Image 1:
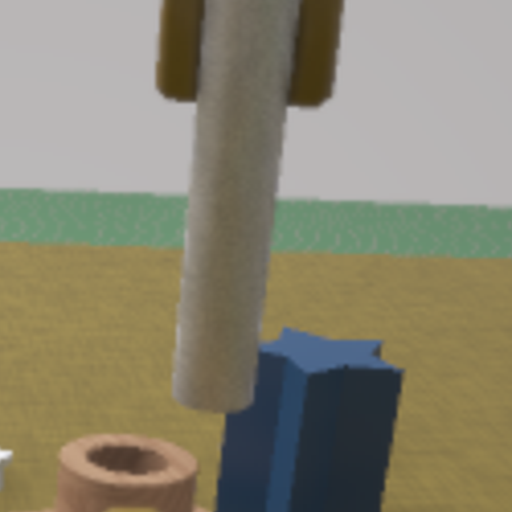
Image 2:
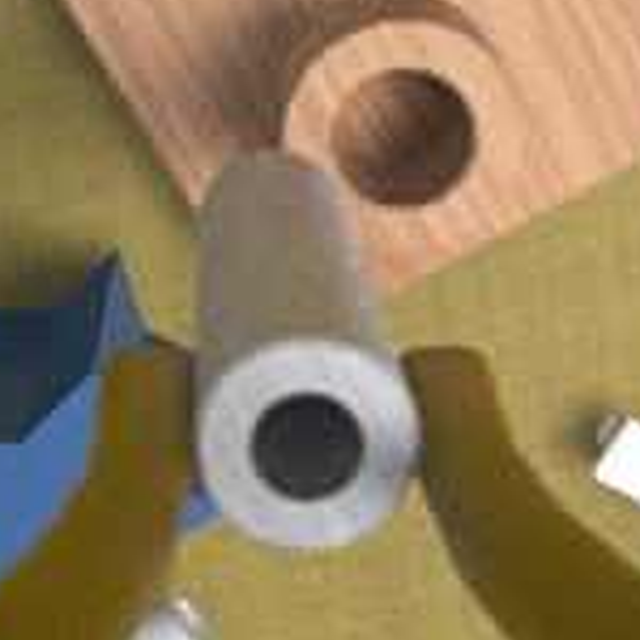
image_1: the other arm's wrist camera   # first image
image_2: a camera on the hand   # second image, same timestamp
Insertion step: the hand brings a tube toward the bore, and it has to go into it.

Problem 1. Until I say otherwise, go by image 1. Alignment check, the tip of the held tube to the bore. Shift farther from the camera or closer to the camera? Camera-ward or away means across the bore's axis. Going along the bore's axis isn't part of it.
Closer
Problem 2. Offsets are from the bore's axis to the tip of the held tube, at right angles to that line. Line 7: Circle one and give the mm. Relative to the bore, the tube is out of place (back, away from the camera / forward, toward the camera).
Back, away from the camera, 5.7 mm
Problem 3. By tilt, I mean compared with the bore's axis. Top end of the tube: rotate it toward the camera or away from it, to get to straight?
Away
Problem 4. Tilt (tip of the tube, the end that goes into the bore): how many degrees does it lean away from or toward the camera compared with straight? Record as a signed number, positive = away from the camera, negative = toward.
6.0°
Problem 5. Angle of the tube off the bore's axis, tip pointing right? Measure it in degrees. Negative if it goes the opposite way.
0.9
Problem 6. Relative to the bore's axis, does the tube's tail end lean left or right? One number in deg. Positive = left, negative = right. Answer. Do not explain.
0.9
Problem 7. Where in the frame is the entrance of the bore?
[128, 457]
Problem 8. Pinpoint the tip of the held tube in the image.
[212, 395]
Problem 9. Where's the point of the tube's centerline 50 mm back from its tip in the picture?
[238, 134]
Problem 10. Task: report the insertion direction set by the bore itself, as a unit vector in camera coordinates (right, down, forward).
[-0.05, 0.93, 0.38]
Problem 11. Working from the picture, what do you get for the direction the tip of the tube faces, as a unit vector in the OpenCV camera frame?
[-0.02, 0.88, 0.47]
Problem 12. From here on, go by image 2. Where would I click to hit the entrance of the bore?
[402, 140]
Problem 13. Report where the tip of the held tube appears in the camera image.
[271, 221]
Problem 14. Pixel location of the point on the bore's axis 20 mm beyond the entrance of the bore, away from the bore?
[418, 193]
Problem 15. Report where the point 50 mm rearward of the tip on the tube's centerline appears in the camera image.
[291, 349]
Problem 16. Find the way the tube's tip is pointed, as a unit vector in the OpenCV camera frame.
[-0.01, -0.25, 0.97]
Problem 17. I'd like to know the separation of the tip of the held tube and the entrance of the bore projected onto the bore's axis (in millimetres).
12.2 mm
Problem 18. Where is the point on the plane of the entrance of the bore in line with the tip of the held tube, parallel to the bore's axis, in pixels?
[270, 188]
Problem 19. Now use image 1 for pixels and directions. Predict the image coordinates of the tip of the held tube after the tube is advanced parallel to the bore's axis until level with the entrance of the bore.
[205, 455]
